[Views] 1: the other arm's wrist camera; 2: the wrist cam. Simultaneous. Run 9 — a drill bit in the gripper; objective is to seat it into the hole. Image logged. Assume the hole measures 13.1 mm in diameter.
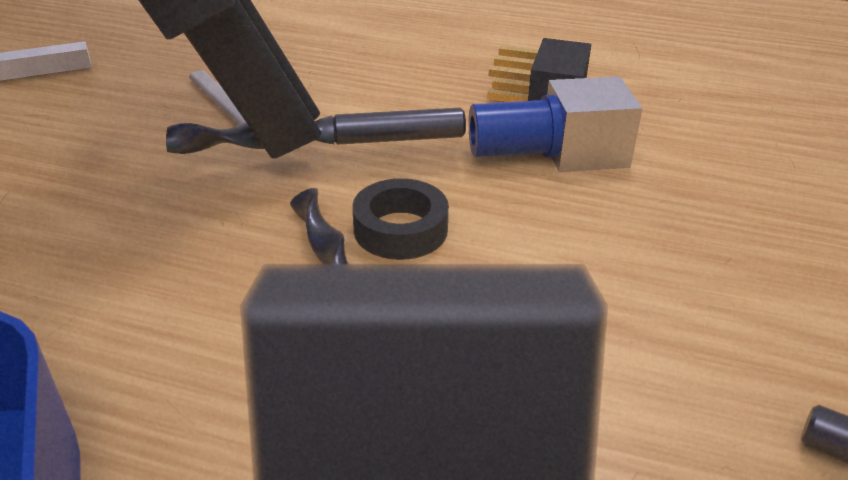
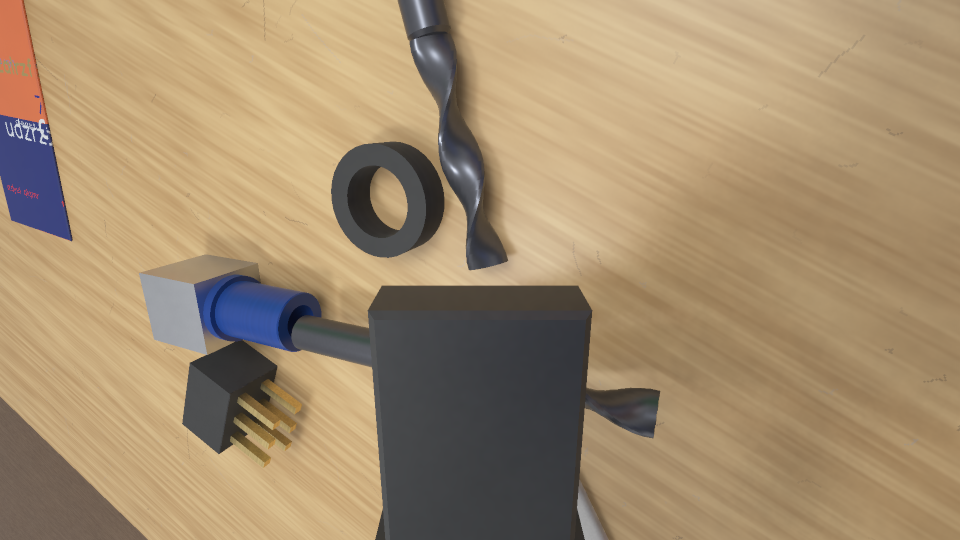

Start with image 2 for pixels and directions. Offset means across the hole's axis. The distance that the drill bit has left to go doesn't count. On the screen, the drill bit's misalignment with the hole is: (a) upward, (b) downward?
(b) downward
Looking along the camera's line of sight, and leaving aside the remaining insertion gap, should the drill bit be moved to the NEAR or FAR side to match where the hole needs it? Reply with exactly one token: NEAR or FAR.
FAR
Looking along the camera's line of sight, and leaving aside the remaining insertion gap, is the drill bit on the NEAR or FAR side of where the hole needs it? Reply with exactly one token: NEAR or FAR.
NEAR
